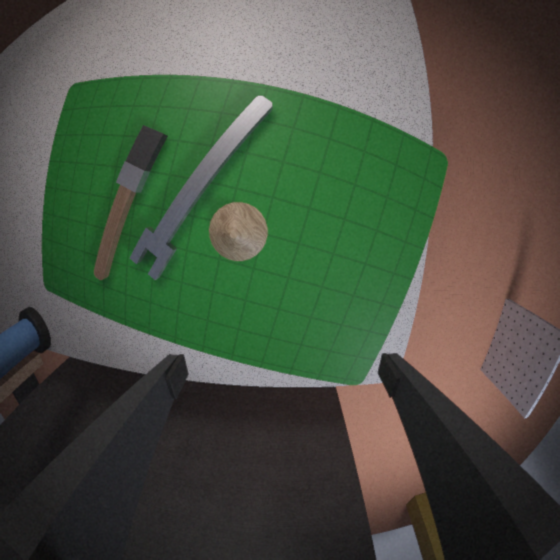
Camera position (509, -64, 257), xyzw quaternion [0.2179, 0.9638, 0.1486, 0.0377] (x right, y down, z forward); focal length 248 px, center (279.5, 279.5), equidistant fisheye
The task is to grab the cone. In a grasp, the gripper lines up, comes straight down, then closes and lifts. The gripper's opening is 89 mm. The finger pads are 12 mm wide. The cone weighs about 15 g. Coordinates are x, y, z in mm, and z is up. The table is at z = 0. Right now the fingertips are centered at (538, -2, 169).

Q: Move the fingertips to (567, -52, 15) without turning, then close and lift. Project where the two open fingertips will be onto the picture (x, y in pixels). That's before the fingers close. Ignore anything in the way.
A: (193, 241) and (279, 239)

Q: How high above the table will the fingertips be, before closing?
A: 15 mm

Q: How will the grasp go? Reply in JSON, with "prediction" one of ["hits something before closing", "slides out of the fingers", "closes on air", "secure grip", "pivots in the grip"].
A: {"prediction": "slides out of the fingers"}

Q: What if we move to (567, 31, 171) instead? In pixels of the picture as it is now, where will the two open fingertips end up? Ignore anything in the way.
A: (182, 421) and (342, 425)

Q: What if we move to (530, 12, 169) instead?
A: (216, 381) and (399, 375)
